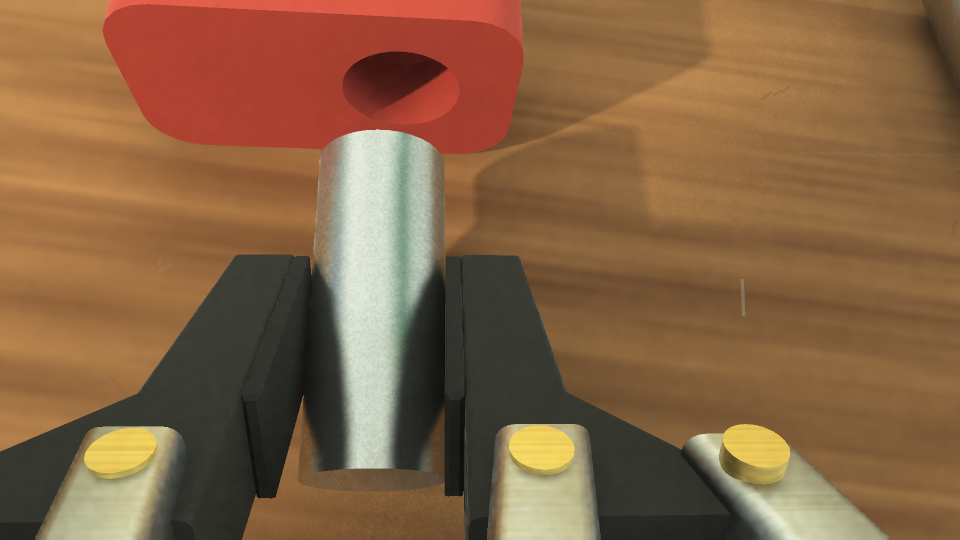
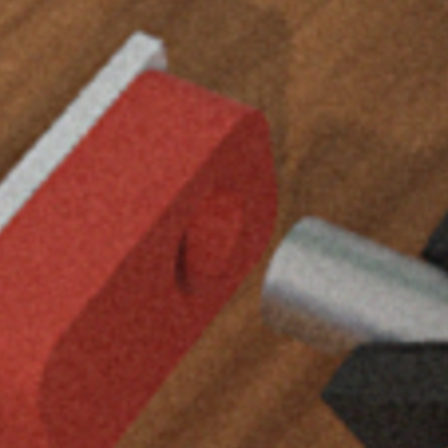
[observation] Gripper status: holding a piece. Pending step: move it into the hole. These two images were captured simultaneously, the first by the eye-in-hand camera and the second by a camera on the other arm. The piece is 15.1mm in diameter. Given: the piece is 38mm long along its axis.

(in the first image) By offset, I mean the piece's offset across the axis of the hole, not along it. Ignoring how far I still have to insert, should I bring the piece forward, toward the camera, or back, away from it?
I should bring it back.

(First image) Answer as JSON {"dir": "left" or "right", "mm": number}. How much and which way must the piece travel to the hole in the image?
{"dir": "right", "mm": 2.0}
